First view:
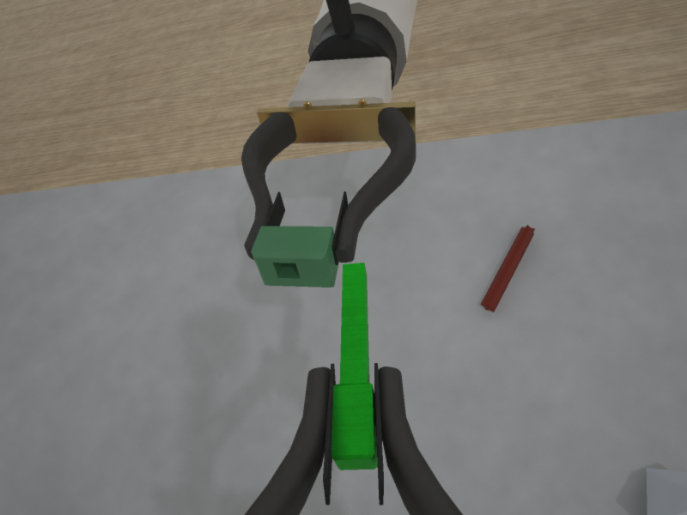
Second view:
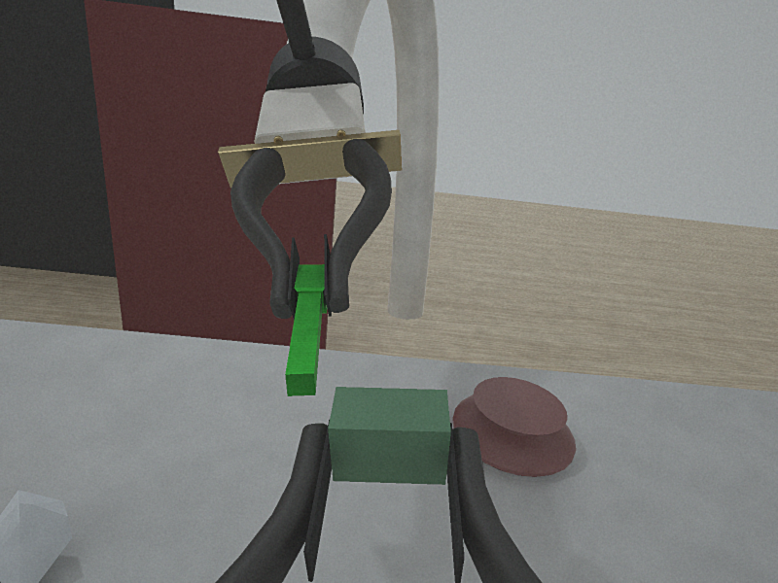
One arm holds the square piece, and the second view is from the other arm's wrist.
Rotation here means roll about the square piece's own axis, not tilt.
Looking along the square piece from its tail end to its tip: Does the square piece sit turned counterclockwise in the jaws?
Yes
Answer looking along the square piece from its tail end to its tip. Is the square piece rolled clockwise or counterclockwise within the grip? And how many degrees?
6° counterclockwise
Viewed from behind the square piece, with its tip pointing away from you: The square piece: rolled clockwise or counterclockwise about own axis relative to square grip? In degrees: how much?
6° counterclockwise
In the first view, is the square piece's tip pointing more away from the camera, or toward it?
Away
